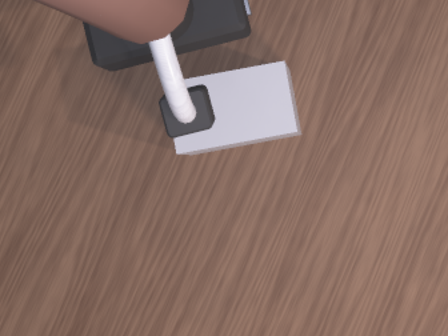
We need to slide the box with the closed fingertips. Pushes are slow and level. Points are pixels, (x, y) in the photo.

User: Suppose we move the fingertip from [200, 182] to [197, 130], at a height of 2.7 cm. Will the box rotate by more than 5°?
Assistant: Yes.

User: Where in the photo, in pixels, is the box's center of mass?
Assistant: [236, 110]
